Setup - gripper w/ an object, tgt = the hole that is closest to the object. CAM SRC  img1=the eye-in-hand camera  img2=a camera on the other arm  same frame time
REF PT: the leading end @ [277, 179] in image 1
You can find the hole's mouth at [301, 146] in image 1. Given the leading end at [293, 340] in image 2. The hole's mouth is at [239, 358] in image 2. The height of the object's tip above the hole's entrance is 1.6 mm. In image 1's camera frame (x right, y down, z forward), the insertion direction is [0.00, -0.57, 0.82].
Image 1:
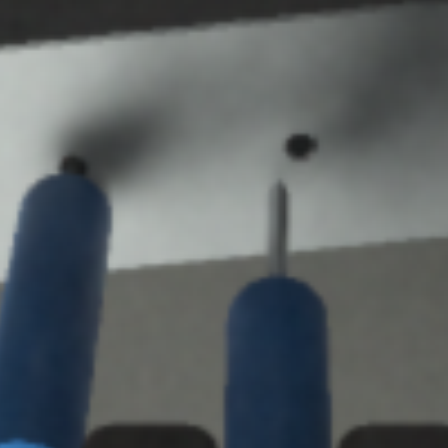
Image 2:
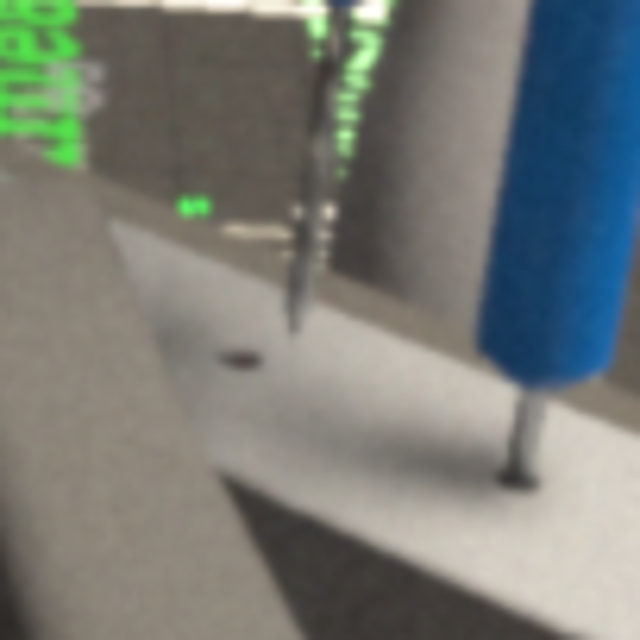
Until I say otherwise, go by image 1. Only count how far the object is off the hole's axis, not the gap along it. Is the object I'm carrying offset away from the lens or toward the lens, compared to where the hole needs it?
It's offset away from the lens.
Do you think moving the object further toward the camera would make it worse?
No
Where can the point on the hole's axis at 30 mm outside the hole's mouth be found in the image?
[304, 297]
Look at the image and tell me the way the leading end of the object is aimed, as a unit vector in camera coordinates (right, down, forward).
[0.00, -0.57, 0.82]
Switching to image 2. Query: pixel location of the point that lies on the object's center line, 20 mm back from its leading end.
[331, 70]
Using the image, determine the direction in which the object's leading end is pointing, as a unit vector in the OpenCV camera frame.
[-0.03, 0.88, 0.48]
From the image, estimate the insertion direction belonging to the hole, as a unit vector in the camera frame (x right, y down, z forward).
[-0.03, 0.88, 0.48]
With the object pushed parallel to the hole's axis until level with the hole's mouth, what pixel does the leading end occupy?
[291, 360]
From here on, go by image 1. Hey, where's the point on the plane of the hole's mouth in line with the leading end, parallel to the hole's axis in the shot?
[277, 172]
